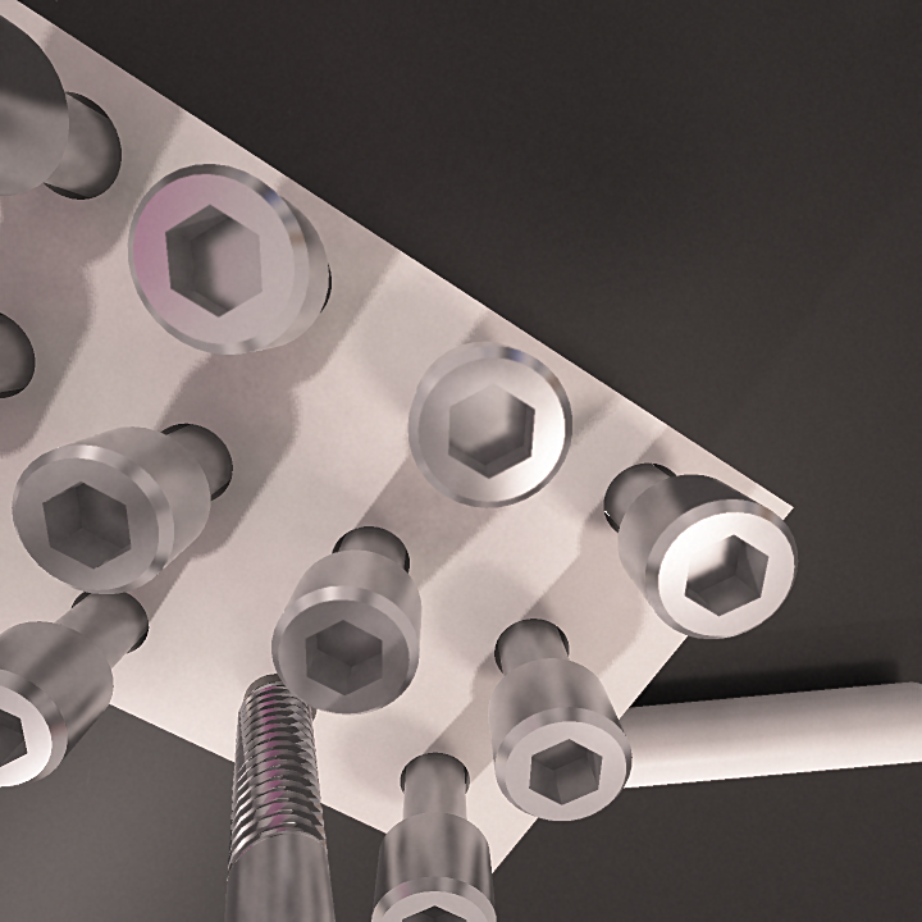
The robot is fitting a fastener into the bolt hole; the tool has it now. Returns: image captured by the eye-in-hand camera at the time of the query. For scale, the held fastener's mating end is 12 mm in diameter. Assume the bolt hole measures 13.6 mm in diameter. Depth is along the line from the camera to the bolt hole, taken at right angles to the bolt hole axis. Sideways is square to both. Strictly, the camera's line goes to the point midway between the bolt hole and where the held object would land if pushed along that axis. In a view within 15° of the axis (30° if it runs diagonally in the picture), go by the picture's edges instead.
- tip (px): (274, 710)
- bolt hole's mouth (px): (280, 705)
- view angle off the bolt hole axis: 41 deg
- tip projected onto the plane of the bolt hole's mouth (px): (285, 685)
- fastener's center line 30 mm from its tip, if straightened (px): (202, 884)

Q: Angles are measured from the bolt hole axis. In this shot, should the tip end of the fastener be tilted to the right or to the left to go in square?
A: It should be tilted to the right.

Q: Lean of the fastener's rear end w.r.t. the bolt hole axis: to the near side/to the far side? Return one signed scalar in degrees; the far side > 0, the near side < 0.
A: -8

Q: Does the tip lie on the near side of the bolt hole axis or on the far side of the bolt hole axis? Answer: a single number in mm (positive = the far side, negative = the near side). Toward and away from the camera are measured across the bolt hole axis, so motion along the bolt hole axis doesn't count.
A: -4.4

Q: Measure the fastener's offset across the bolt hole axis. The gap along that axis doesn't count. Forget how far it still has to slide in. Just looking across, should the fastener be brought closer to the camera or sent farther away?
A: farther away
